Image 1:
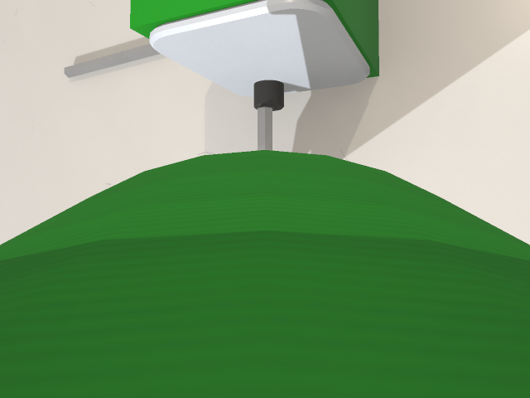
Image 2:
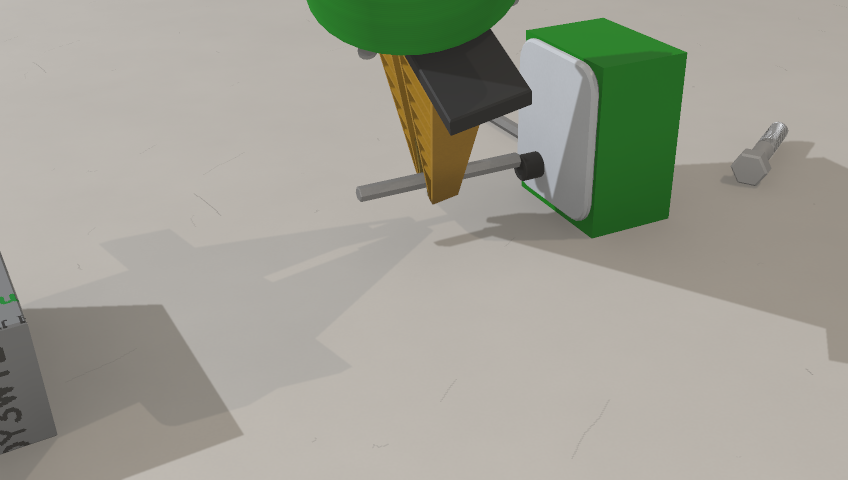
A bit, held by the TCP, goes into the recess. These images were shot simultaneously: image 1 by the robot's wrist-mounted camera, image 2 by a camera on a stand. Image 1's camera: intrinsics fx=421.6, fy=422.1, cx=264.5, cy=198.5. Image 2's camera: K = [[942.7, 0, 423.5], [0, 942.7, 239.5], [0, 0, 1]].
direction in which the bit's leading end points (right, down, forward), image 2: [0.91, -0.22, 0.36]
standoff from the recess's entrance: 1.1 mm
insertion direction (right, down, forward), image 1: [0.00, -1.00, 0.04]
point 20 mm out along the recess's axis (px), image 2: (471, 179)
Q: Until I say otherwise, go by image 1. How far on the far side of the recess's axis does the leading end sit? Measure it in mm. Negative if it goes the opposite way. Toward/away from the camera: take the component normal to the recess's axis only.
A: -3.8
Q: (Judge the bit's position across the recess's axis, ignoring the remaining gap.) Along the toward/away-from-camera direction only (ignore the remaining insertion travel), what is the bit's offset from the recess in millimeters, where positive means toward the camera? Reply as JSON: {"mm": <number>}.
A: {"mm": 3.8}
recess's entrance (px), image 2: (519, 168)
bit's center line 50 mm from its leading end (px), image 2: (392, 187)
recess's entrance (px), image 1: (268, 107)
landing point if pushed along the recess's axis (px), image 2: (520, 158)
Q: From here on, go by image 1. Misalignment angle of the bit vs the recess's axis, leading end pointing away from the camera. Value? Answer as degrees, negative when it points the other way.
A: 0
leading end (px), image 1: (265, 108)
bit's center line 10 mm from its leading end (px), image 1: (265, 139)
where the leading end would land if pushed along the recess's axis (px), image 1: (265, 104)
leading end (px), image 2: (518, 159)
